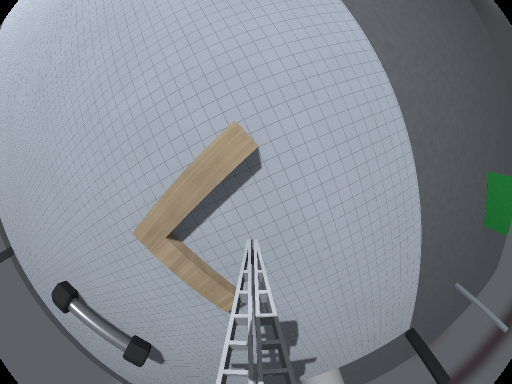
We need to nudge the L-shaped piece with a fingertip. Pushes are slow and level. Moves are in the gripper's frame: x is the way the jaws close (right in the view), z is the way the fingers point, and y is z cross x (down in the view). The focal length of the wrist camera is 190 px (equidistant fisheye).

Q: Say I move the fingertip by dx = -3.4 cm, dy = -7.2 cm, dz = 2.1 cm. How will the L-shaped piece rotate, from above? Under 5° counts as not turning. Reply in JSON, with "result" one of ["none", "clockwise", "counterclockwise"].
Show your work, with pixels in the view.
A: The push goes from [252, 244] to [199, 138].
In the view, it goes mostly up.
The center of mass is at [191, 232].
The push's line passes right of the center of mass.
Pushing up, right of the center of mass, turns it counterclockwise.
Answer: {"result": "counterclockwise"}
